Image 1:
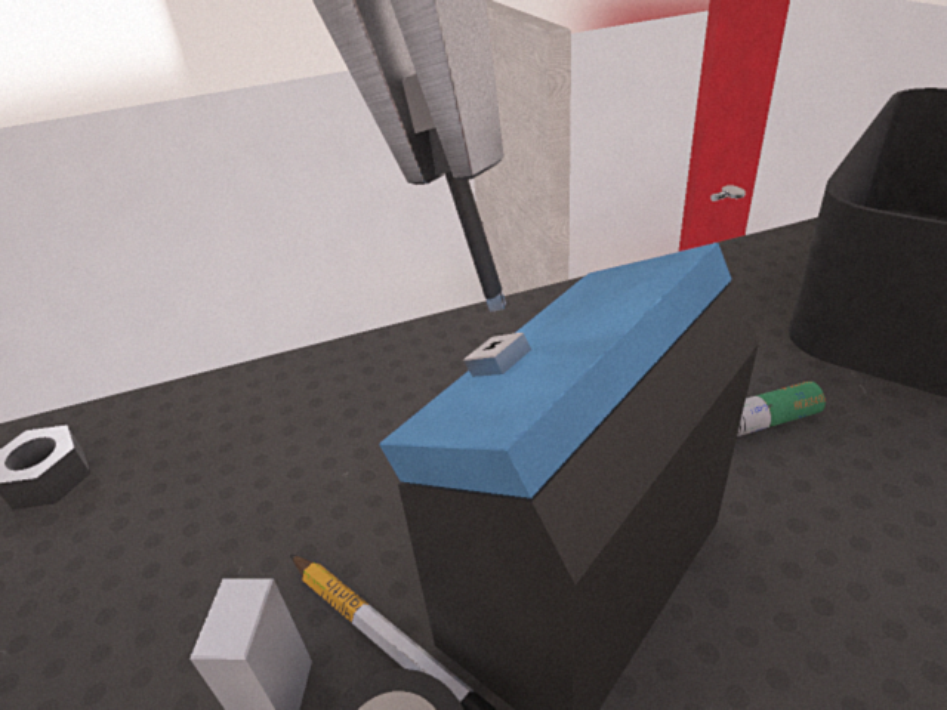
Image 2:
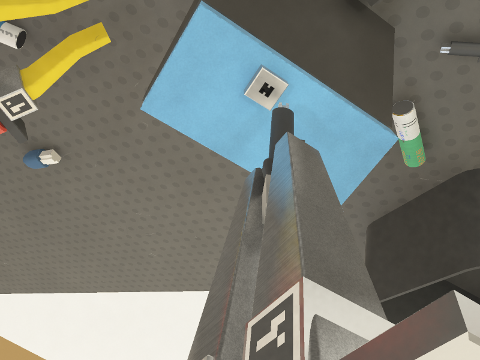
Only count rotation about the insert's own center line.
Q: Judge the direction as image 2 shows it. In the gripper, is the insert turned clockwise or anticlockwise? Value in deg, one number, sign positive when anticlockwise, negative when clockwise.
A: 26
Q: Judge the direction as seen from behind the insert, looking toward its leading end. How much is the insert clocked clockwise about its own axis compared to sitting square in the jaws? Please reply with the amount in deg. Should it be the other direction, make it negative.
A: -26
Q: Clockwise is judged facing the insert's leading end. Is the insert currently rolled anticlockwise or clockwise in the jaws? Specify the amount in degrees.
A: Clockwise, 26°
